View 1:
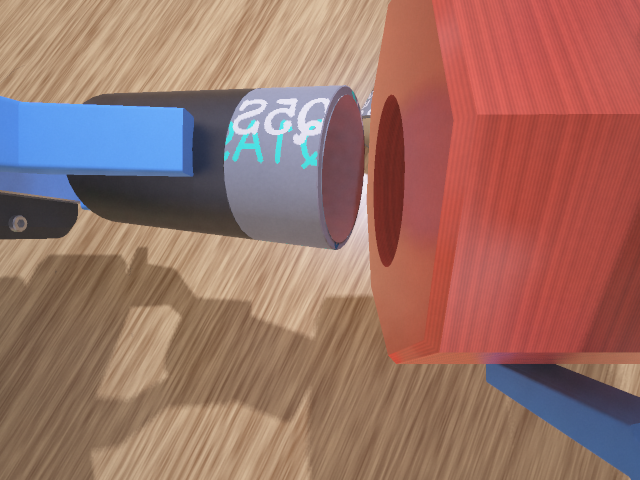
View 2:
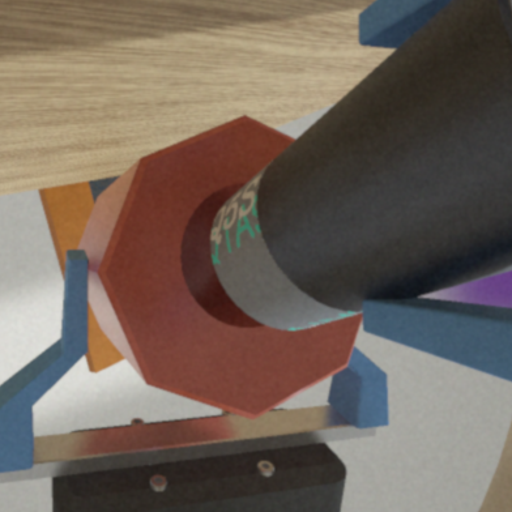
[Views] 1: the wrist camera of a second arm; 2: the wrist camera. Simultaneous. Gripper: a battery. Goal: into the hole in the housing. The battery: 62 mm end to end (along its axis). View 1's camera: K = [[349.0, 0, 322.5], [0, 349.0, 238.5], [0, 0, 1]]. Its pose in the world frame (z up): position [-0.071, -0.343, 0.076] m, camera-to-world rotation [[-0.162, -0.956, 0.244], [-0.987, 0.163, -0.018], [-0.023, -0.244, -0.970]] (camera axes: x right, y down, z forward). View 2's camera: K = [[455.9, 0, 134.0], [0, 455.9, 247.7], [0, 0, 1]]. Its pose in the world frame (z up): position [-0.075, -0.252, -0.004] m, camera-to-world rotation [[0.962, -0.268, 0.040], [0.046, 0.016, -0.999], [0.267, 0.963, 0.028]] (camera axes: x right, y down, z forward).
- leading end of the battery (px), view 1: x=346, y=171
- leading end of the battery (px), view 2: x=277, y=256
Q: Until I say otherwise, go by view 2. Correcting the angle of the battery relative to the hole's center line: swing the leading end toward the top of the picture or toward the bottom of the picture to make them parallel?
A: up
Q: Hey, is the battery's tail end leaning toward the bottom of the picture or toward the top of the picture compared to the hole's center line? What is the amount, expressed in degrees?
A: 19.3° up
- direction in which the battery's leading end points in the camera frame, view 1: [0.94, 0.11, -0.33]
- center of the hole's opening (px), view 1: x=385, y=184
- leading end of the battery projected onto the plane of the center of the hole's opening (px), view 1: x=385, y=171
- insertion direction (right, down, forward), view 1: [1.00, 0.00, 0.00]
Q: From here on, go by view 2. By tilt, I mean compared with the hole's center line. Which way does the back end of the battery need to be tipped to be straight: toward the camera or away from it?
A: The back end needs to be tipped toward the camera.
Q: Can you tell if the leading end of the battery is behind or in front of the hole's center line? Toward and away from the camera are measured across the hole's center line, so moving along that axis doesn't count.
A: behind
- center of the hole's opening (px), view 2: x=250, y=255
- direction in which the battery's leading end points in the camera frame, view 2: [-0.29, 0.34, 0.89]
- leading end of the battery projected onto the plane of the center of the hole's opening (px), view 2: x=260, y=255
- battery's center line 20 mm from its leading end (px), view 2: x=341, y=220
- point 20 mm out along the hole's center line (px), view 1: x=289, y=184
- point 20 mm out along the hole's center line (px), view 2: x=297, y=255
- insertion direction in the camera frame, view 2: [-0.21, 0.01, 0.98]
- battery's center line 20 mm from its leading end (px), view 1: x=261, y=167
